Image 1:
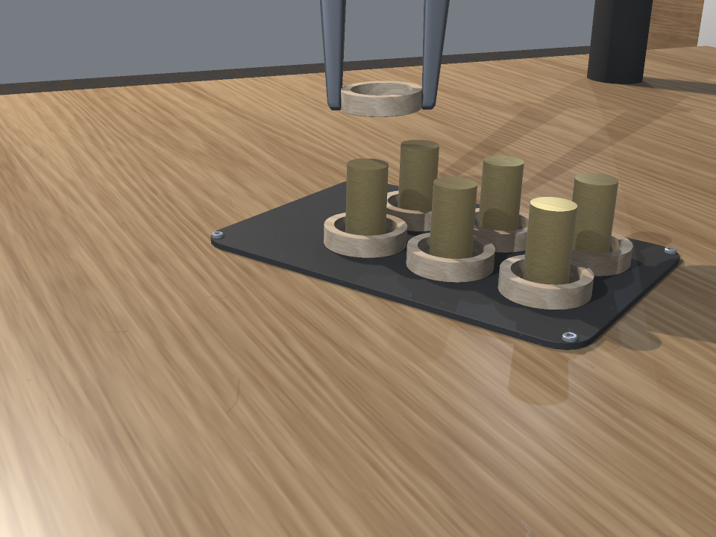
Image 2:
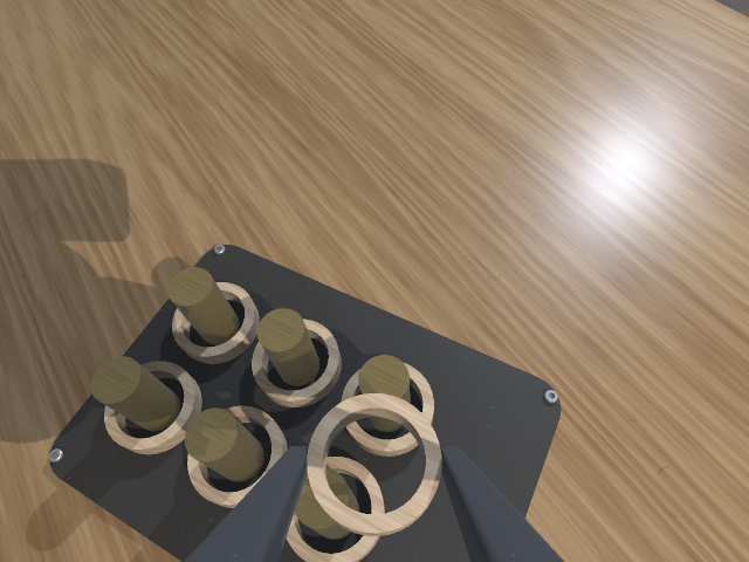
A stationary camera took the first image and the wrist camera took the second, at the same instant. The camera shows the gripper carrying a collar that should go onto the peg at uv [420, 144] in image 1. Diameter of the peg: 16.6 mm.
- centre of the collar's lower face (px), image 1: [381, 108]
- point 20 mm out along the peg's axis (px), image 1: [422, 98]
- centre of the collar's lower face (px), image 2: [374, 465]
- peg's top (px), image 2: [320, 497]
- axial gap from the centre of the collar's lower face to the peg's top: 16.1 mm
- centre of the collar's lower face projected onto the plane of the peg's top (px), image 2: [378, 476]
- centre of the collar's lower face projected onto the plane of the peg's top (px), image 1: [380, 145]
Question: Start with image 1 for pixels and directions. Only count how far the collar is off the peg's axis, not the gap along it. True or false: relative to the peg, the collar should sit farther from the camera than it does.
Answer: True
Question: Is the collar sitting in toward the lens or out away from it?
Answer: in
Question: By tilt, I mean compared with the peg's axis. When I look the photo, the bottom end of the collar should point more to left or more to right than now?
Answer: left
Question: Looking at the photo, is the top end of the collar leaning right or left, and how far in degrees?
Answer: Left, 3°
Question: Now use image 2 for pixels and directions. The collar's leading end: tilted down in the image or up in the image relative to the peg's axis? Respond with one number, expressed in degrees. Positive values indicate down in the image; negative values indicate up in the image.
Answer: 0
